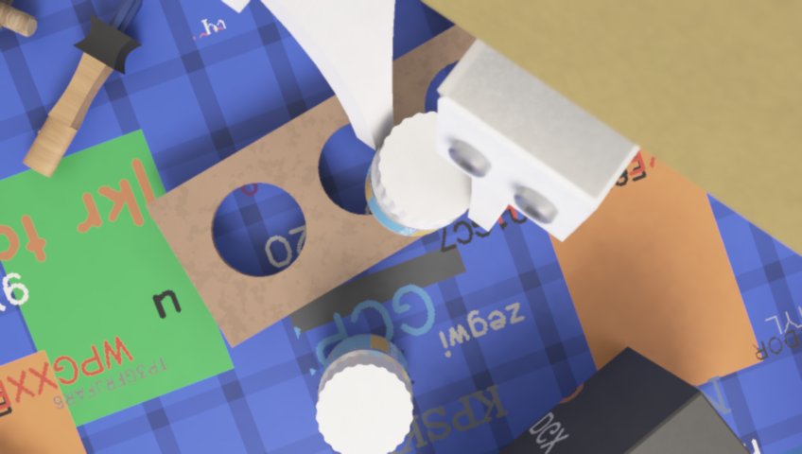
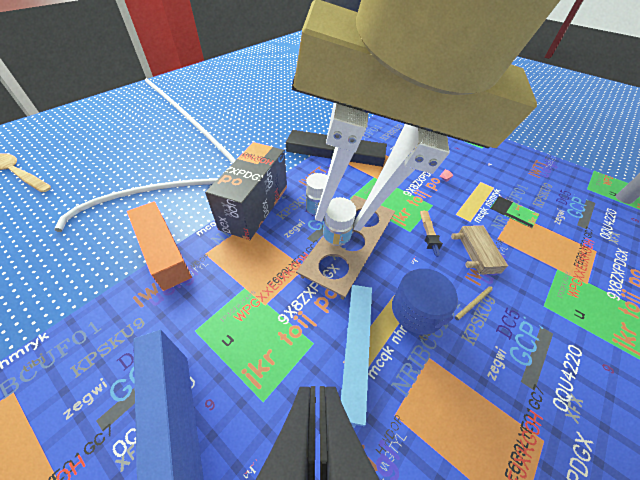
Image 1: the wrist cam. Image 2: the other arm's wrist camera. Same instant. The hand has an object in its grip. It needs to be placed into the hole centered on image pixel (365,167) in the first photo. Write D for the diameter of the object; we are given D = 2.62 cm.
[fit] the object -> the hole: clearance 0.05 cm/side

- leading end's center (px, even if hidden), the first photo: [411, 189]
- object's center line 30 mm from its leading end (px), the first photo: [428, 172]
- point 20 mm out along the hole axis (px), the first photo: [364, 165]
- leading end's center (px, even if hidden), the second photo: [336, 234]
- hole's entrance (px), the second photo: [351, 239]
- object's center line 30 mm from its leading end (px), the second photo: [339, 215]
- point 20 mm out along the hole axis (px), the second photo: [353, 225]
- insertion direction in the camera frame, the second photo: [-0.03, 0.64, 0.77]
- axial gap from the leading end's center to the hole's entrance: 0.82 cm
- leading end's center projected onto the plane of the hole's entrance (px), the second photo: [336, 240]
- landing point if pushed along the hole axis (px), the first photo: [410, 189]

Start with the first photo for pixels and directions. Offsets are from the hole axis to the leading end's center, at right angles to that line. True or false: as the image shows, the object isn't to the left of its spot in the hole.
True

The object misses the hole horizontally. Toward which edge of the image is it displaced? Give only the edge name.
right

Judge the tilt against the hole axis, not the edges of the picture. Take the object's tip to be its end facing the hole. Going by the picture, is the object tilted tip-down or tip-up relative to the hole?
tip-down

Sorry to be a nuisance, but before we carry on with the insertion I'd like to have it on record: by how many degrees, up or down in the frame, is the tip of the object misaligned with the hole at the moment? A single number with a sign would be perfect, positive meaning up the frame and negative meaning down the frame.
-8°

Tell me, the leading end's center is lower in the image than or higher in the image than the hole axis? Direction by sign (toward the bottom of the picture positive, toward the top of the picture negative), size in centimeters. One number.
0.63

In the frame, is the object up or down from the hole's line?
It's down from the line in the frame.
